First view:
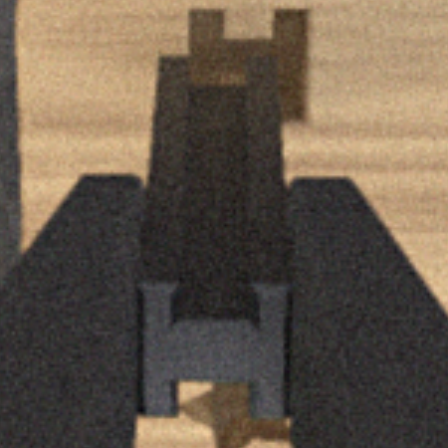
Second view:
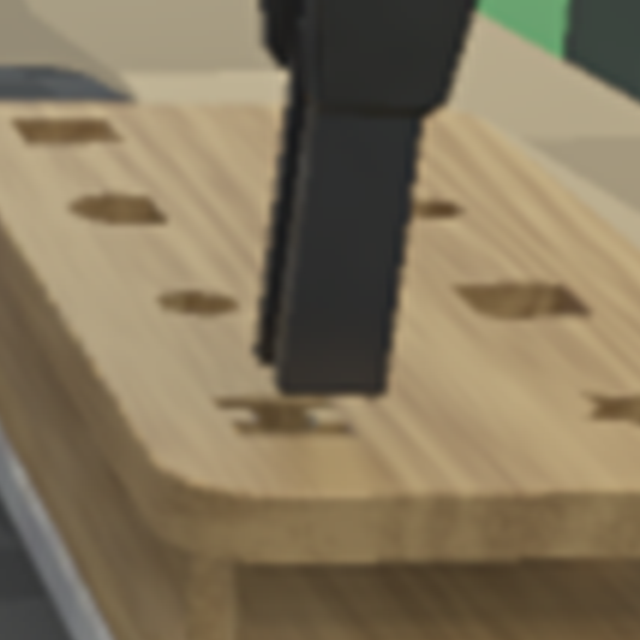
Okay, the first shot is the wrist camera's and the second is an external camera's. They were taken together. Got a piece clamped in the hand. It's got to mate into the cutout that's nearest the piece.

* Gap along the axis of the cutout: 4.9 mm
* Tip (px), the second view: [317, 379]
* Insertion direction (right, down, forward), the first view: [0.00, -0.36, 0.93]
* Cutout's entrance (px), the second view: [283, 415]

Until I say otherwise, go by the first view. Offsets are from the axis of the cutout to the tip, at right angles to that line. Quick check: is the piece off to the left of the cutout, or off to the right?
It's off to the left.

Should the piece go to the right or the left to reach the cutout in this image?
The right
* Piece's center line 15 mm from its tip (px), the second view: [336, 240]
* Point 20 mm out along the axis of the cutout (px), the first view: [259, 140]
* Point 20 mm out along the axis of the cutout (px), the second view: [297, 228]

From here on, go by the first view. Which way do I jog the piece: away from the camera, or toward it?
toward

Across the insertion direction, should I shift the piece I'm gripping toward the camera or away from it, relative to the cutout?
I should shift it toward the camera.

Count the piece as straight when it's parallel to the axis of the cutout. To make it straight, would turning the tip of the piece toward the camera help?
No

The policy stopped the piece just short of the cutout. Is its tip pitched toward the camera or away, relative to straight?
Its tip is pitched toward the camera.
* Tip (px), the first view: [217, 107]
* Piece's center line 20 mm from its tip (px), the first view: [216, 195]
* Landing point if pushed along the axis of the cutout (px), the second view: [314, 425]

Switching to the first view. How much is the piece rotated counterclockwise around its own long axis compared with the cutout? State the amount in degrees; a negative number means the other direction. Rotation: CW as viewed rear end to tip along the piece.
0

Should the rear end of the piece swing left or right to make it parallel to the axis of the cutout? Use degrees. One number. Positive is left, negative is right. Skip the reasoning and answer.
-3

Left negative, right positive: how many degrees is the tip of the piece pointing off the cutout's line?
3°
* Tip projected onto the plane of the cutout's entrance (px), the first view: [215, 90]
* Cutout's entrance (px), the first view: [247, 67]
